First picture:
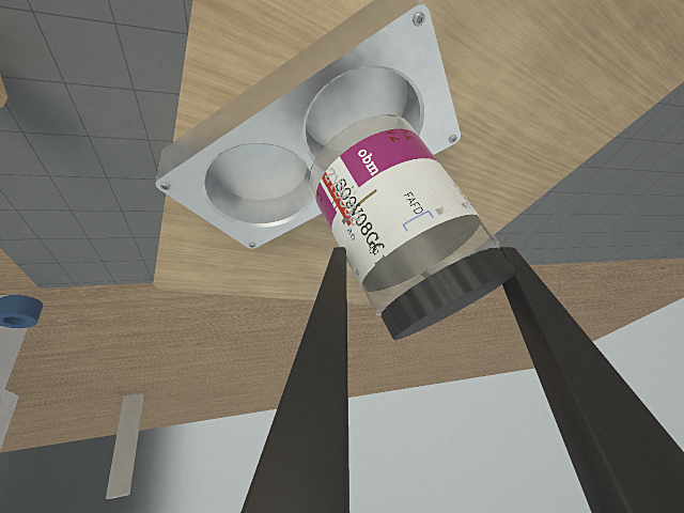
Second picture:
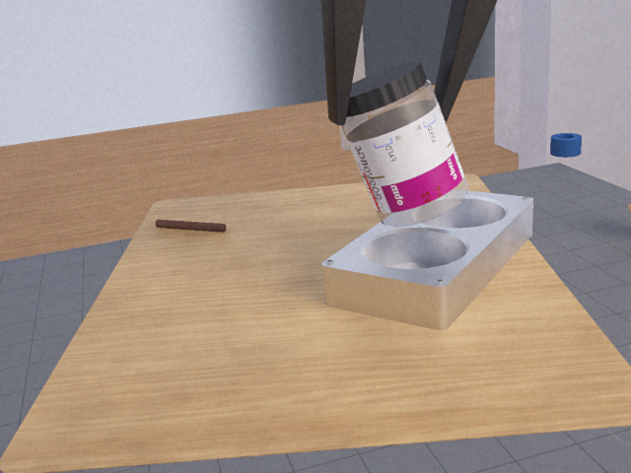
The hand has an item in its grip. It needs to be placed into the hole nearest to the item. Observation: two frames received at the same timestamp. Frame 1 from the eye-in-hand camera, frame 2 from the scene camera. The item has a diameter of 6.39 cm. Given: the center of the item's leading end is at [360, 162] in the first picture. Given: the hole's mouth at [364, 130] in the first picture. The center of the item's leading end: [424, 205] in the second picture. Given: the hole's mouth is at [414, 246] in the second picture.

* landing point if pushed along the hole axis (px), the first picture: [349, 131]
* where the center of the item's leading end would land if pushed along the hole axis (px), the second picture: [425, 243]

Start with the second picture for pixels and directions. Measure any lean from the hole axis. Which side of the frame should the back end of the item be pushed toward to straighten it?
Right

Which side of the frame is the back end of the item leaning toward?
Left

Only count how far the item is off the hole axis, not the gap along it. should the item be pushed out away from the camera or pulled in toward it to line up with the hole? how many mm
pulled in toward the camera, 5 mm

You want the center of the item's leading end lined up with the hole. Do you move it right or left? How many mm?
left, 7 mm

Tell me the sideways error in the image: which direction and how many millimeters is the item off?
Right, 7 mm
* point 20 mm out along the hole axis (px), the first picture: [372, 151]
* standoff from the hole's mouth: 28 mm
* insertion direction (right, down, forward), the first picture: [-0.19, -0.81, 0.56]
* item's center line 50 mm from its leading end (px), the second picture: [398, 139]
